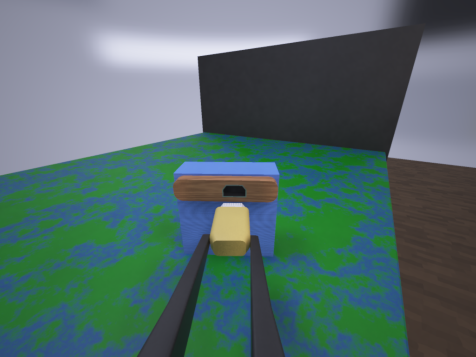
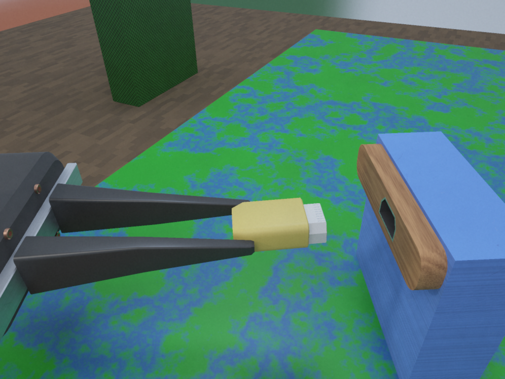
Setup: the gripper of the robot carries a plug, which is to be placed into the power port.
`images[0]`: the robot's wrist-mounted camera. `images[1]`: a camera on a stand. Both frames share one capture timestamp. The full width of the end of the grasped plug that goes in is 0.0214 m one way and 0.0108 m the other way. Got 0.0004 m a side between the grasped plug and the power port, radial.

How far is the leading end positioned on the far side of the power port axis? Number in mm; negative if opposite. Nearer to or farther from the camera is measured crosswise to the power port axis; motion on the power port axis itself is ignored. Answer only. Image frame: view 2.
-1.0
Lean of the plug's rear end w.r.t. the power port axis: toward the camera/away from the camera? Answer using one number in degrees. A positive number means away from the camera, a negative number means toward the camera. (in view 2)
0
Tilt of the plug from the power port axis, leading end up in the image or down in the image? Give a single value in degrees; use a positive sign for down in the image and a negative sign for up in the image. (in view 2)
-2
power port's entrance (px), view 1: [234, 191]
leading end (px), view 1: [232, 208]
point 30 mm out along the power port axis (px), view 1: [231, 206]
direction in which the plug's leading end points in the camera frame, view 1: [0.02, -0.40, 0.92]
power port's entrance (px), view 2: [387, 216]
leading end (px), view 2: [322, 220]
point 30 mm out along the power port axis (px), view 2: [329, 219]
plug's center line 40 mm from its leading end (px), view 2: [244, 226]
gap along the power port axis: 34.1 mm
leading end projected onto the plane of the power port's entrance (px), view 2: [388, 217]
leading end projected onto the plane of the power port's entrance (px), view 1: [235, 190]
